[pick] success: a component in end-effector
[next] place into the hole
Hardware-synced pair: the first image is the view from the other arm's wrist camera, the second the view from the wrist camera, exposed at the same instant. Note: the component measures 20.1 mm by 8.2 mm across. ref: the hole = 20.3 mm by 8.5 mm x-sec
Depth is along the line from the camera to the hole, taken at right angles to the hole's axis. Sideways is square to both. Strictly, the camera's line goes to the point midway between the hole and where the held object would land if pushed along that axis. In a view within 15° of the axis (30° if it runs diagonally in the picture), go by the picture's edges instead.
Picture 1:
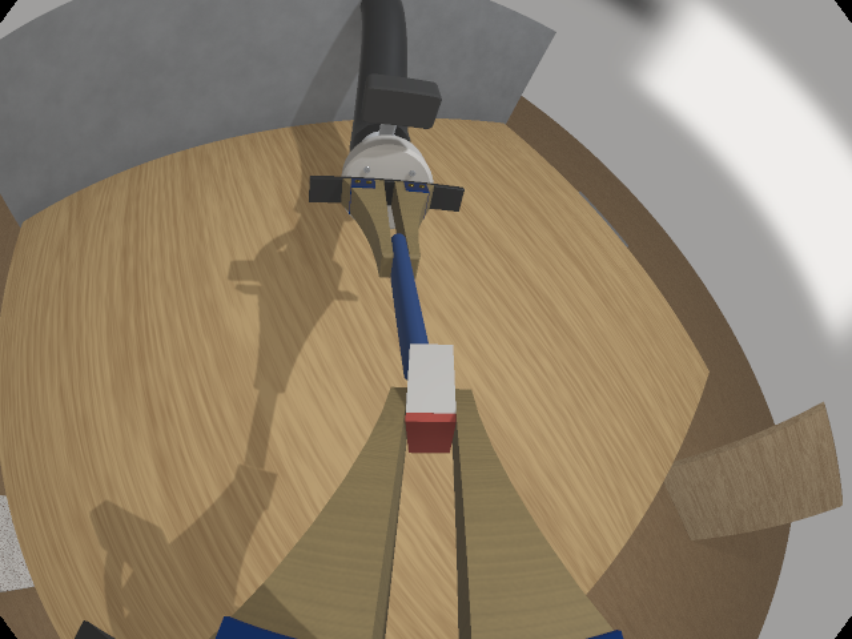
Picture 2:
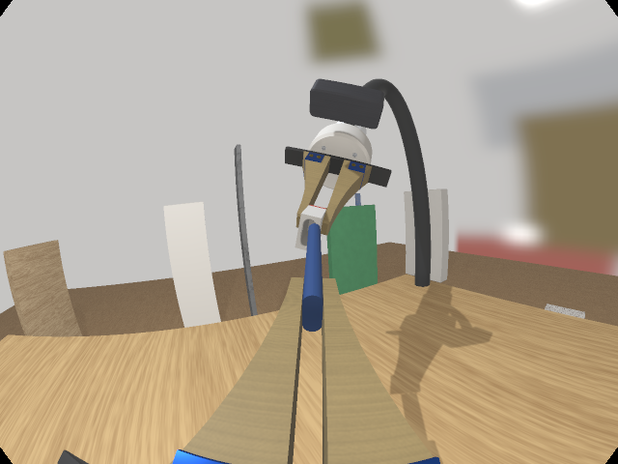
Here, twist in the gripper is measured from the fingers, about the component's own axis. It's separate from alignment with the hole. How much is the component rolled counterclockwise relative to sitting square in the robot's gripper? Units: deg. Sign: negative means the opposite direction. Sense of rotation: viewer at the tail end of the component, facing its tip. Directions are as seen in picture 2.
0.0
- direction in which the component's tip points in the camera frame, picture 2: [0.03, -0.38, 0.93]
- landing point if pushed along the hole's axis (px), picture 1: (416, 368)
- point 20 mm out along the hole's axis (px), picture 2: (301, 244)
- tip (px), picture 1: (417, 365)
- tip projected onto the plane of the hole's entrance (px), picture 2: (314, 236)
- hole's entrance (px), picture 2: (307, 233)
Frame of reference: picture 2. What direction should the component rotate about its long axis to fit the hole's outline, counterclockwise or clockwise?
clockwise
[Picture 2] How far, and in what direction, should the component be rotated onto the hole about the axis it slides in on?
9.7 degrees clockwise
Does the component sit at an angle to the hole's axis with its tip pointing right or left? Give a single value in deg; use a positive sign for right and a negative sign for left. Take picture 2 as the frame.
-10.0
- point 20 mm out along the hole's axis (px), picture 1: (431, 326)
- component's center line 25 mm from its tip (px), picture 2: (313, 253)
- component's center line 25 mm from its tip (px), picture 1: (408, 318)
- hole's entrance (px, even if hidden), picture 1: (430, 367)
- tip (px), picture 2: (314, 236)
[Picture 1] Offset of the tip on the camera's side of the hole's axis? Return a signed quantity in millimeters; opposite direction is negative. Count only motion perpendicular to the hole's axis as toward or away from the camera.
-1
